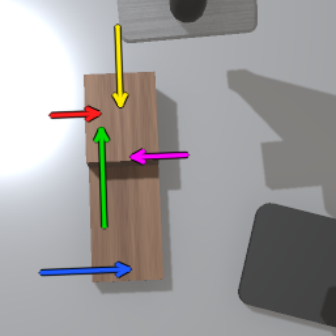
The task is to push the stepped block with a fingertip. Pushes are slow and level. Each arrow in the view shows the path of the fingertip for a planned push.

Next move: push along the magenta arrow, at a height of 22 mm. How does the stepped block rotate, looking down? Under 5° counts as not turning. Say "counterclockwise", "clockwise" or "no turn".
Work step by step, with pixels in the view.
The push goes from [186, 154] to [132, 157].
In the view, it goes mostly left.
The center of mass is at [123, 158].
The push's line passes through the center of mass.
Pushing left, through the center of mass, slides it with almost no turn.
Answer: no turn
